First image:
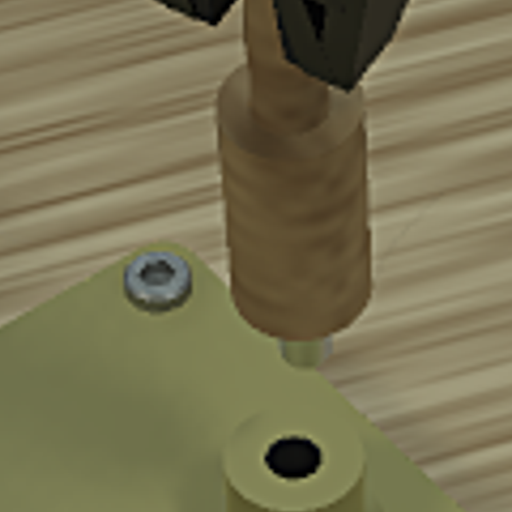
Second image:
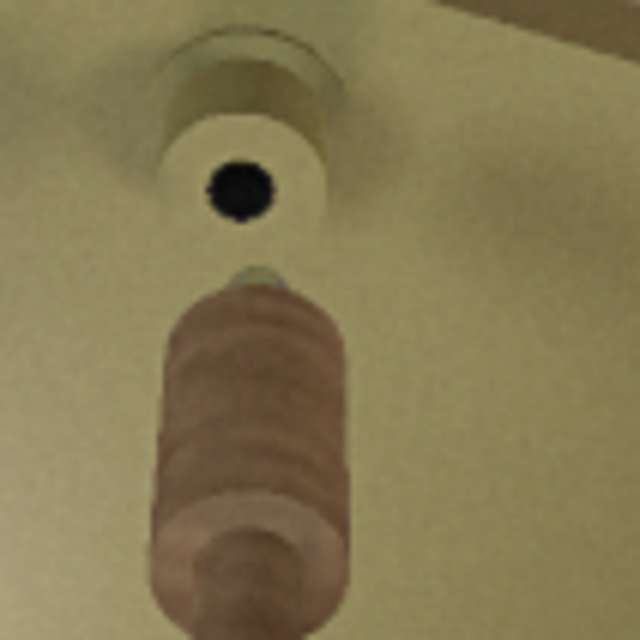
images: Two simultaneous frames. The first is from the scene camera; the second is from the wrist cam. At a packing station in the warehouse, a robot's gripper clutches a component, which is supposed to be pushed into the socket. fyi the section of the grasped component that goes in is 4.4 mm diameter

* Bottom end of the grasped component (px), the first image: x=306, y=352
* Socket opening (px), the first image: x=293, y=457
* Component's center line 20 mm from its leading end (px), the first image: x=296, y=199
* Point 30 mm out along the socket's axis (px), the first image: x=287, y=224
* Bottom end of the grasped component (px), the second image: x=257, y=289
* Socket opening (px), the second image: x=241, y=191
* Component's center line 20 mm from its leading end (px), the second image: x=252, y=459
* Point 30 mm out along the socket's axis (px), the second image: x=227, y=402
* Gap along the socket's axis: 0.015 m
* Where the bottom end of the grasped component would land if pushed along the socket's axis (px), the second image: x=263, y=191
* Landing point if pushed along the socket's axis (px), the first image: x=308, y=465

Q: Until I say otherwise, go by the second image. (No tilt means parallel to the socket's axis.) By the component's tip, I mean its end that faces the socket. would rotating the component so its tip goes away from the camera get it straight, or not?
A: yes

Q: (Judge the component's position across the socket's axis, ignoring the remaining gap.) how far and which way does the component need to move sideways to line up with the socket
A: 2 mm left
